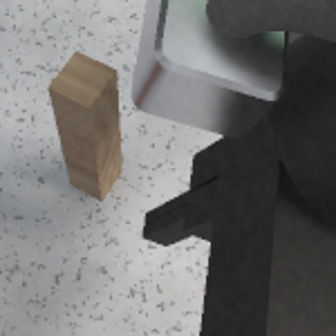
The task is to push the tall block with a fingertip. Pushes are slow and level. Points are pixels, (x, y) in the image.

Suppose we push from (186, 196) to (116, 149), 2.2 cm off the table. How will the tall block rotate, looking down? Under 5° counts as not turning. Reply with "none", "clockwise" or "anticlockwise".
anticlockwise

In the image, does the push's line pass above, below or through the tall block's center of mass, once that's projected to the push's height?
Above it

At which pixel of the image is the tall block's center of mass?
(90, 135)

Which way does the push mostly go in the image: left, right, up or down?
left
